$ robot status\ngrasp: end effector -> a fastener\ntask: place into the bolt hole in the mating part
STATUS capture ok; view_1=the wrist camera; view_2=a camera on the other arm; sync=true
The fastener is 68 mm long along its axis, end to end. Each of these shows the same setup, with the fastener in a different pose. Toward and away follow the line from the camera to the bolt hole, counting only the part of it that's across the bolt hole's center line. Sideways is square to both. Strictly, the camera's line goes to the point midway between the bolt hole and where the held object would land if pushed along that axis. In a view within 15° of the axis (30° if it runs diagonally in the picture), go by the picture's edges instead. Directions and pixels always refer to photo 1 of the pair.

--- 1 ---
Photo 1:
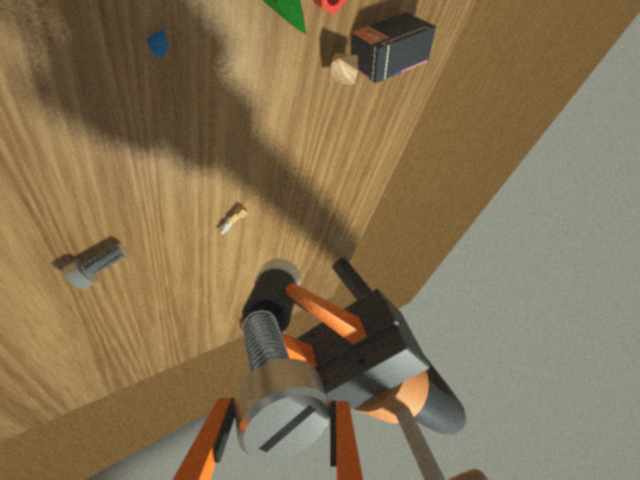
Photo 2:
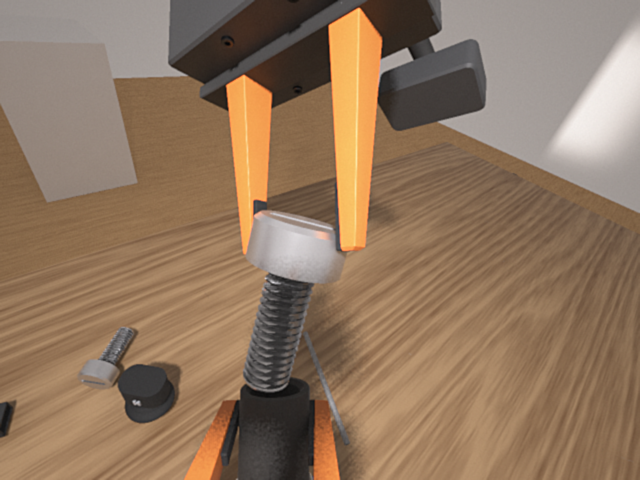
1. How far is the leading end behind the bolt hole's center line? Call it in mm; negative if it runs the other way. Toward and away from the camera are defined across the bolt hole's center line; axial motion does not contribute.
+3.5

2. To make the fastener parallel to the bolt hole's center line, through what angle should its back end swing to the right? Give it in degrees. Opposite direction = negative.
-21

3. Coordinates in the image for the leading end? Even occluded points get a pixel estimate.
[259, 323]

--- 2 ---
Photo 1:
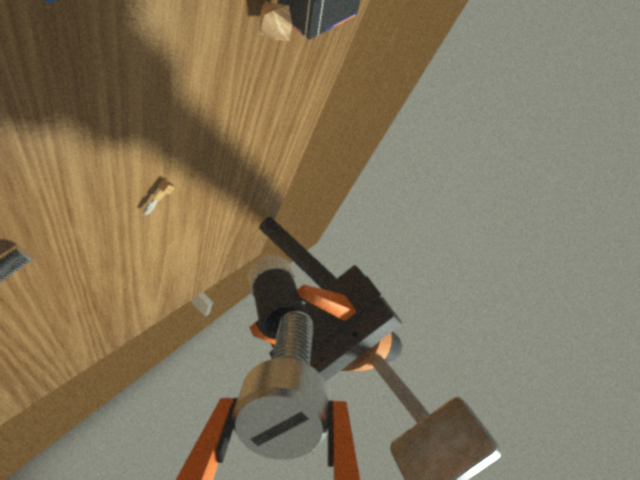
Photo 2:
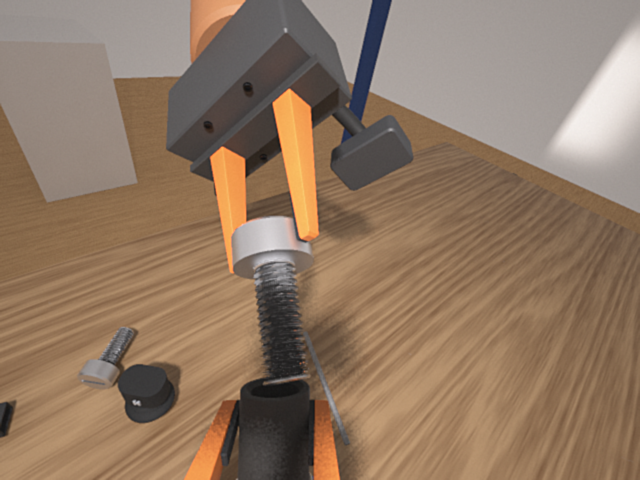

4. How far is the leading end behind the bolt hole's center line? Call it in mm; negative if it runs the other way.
+1.6

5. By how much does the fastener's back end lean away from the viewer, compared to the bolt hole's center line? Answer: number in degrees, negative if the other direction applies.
-12

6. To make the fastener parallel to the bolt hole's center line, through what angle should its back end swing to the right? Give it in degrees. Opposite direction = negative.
+17

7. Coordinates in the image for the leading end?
[296, 324]

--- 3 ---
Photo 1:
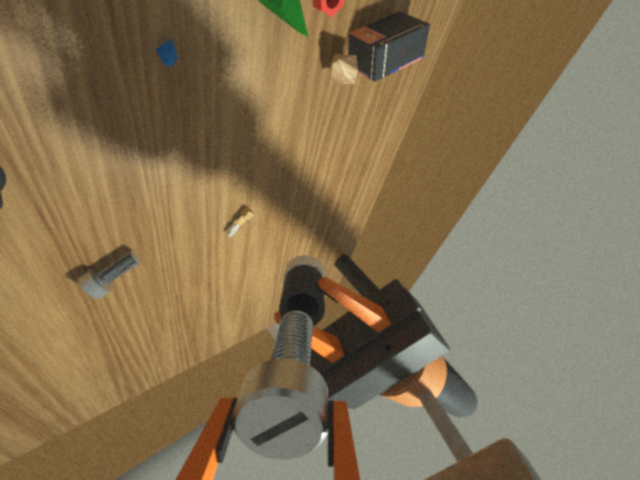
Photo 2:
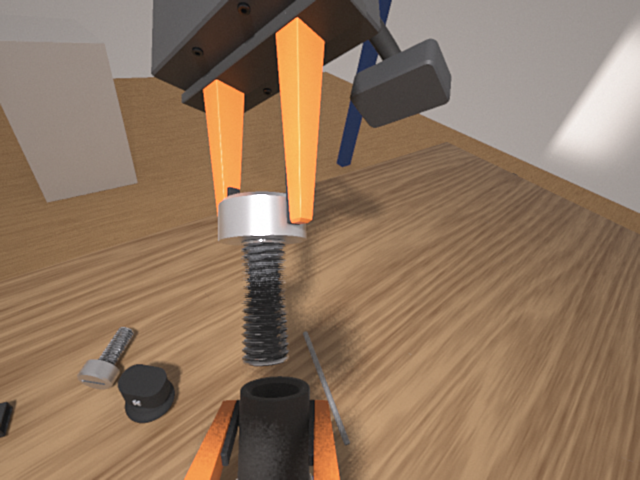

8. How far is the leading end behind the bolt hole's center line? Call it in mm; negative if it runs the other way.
+3.4

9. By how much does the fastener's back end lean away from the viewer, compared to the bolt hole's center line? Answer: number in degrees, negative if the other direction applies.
+1

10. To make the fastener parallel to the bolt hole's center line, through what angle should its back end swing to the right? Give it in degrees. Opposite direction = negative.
+2

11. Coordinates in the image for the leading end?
[296, 324]

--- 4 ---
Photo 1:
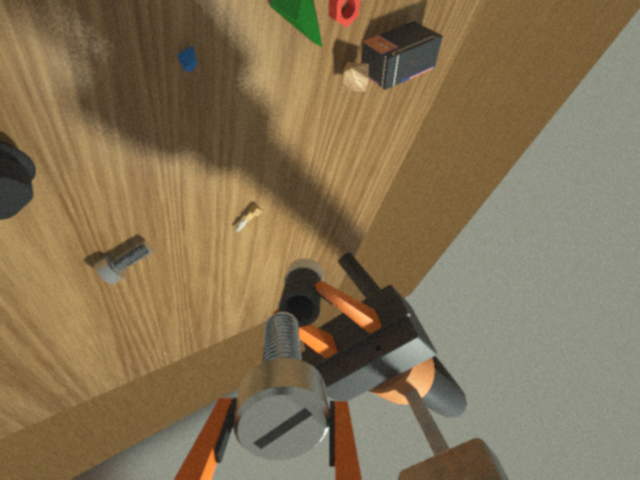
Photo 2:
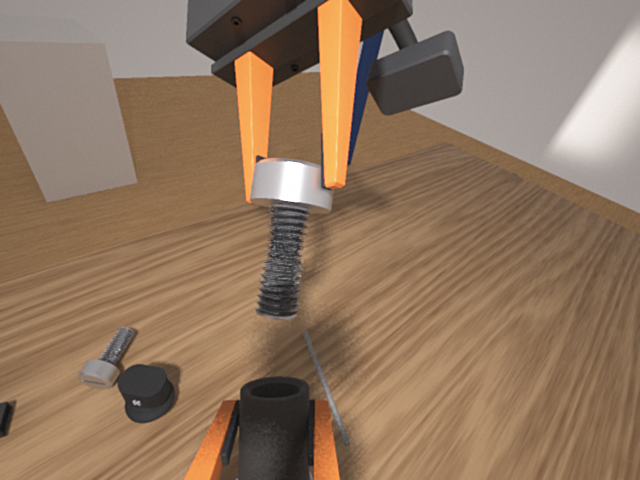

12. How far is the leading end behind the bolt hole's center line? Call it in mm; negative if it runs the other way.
-5.6

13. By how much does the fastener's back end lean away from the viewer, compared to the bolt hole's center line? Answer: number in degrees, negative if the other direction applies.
-2

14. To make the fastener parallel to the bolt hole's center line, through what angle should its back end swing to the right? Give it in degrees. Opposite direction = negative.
-8

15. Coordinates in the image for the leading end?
[281, 325]

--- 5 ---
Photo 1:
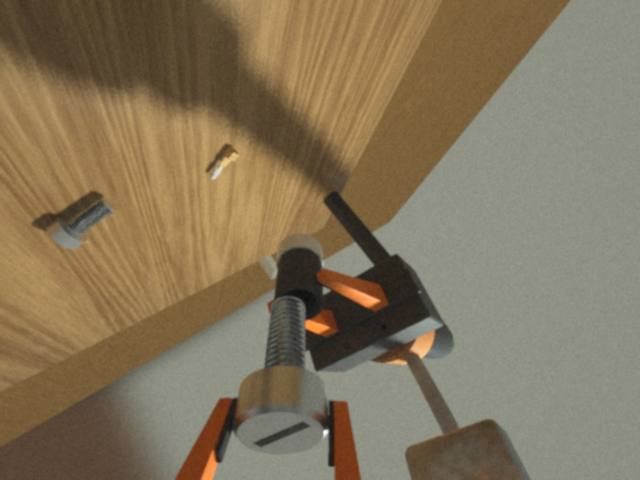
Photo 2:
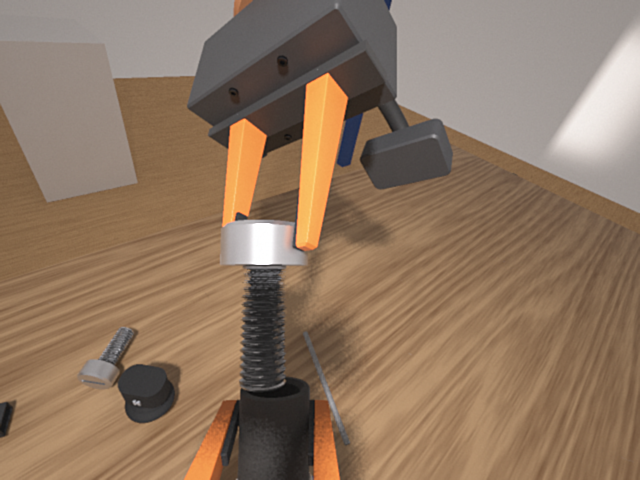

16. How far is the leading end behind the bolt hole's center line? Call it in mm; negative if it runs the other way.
+2.0

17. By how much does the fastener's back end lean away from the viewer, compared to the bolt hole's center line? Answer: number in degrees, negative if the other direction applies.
0

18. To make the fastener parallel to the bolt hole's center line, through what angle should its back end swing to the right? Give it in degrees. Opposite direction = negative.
0

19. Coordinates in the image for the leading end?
[288, 307]

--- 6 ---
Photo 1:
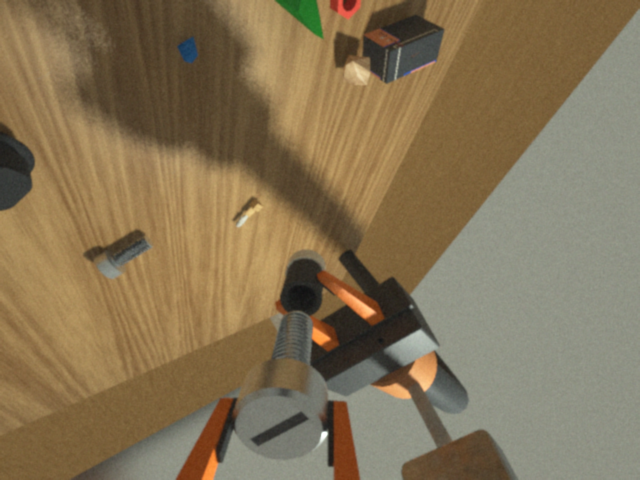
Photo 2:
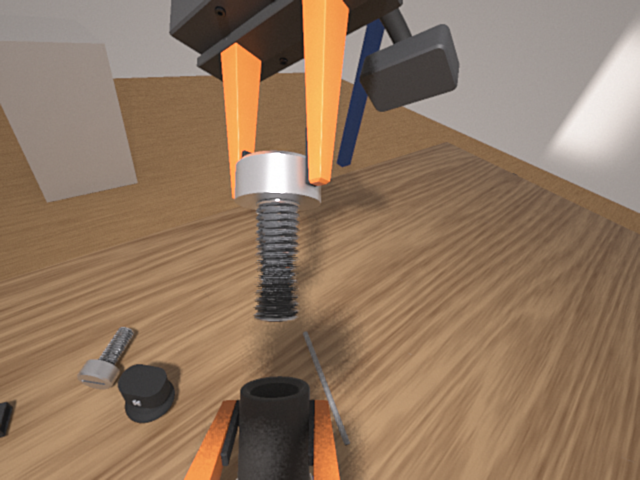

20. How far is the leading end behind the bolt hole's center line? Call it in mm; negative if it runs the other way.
0.0

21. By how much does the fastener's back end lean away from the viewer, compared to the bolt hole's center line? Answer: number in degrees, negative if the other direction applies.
0

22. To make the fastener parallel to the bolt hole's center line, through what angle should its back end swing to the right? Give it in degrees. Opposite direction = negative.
0

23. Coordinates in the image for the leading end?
[296, 324]
